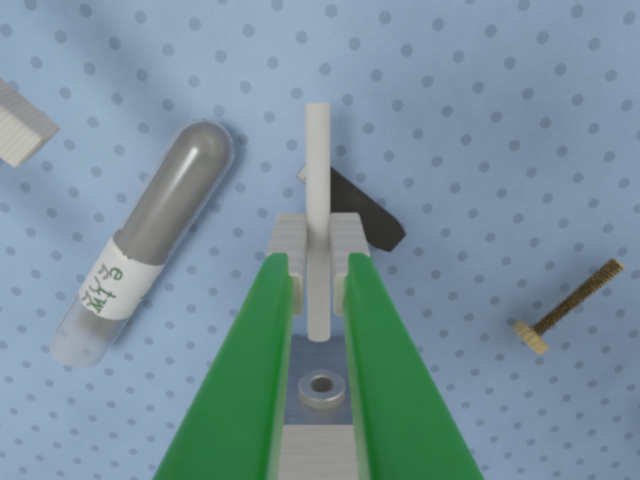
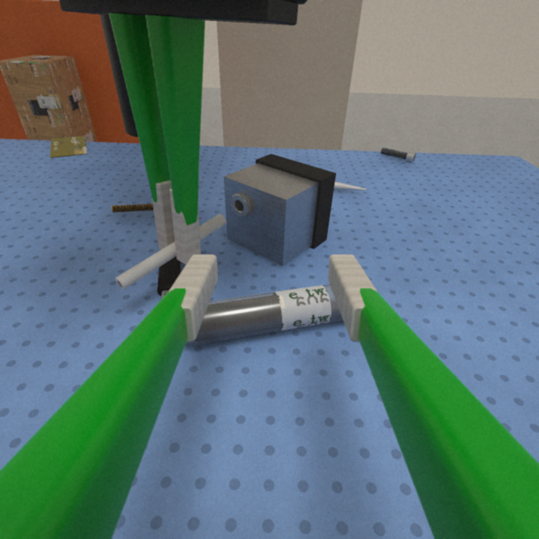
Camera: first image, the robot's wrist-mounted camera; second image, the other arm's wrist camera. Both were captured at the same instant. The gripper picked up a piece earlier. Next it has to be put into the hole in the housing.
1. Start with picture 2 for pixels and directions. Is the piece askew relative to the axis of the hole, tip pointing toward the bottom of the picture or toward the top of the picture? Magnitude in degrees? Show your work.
Tip at (222, 219)
50 mm back along its center line: (155, 261)
If it were straight, that would be at (153, 253)
The difference has a component of 8.5 px toward the bottom of the picture
At about 1.91 px/mm, that's 8.5 / 1.91 = 4.5 mm
Its back end leans asin(4.5 / 50) = 5° that way, so its tip points toward the top of the picture
So: up, 5°

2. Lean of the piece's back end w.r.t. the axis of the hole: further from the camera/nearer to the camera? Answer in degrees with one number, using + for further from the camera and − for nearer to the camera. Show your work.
If it were straight, the piece would be seen about 54° from end-on
It's seen about 57° from end-on
Its back end leans 57 - 54 = 3° further from the camera, so its tip points nearer to the camera
So: 3
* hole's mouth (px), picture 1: (321, 383)
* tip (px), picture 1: (318, 336)
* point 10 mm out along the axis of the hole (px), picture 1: (321, 358)
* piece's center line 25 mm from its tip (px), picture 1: (318, 262)
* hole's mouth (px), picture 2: (238, 206)
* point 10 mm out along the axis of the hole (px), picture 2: (227, 211)
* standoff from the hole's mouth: 16.2 mm
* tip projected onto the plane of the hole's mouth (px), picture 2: (240, 210)
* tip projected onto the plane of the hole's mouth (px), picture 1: (318, 378)

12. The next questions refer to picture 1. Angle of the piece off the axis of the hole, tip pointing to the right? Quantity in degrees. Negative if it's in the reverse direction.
0

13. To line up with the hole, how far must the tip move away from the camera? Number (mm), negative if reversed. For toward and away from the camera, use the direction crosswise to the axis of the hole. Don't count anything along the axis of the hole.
-2.9

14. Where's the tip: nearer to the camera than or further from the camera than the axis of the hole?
further
